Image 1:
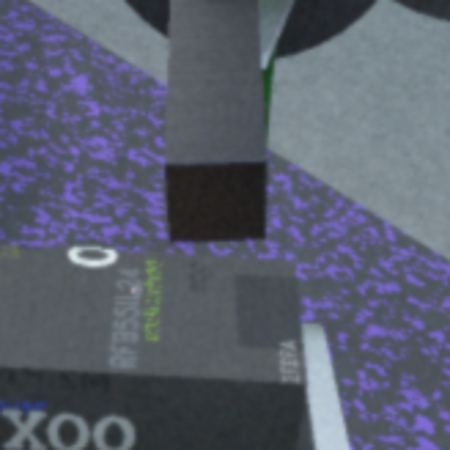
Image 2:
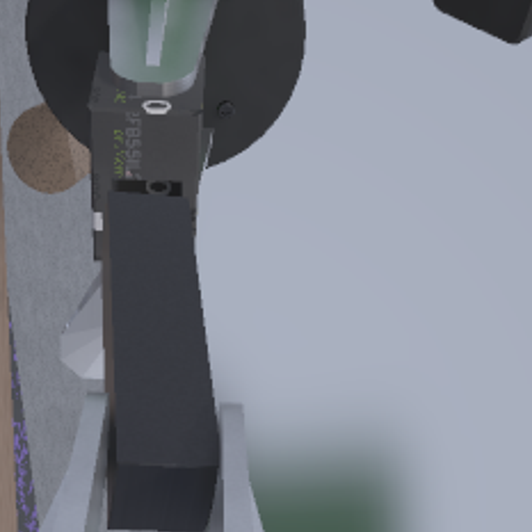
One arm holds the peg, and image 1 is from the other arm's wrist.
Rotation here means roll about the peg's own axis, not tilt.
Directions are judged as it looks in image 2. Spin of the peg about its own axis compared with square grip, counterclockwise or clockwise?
clockwise
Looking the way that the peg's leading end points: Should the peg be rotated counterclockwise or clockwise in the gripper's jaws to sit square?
counterclockwise
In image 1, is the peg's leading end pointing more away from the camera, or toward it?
toward
